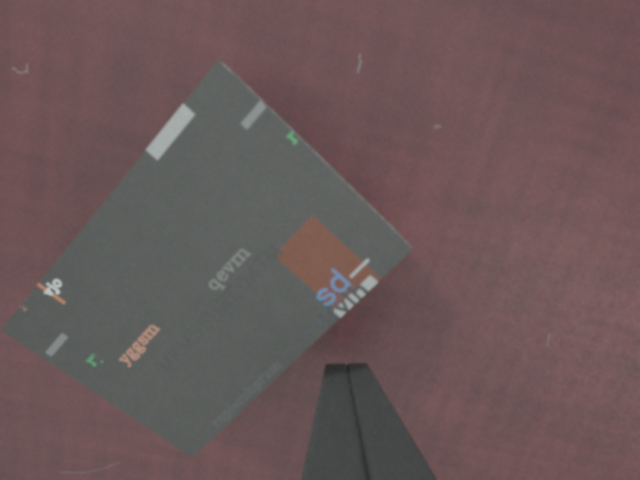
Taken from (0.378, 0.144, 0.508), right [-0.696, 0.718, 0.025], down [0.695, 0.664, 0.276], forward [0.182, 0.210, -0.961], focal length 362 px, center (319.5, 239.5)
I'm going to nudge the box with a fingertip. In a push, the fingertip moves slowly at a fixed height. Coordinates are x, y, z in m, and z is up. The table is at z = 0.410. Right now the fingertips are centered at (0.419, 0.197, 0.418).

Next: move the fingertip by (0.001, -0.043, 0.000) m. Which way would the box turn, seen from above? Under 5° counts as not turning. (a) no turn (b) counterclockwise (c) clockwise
a

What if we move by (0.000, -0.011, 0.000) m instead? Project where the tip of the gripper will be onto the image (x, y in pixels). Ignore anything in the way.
(318, 349)

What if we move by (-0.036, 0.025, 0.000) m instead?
(494, 344)
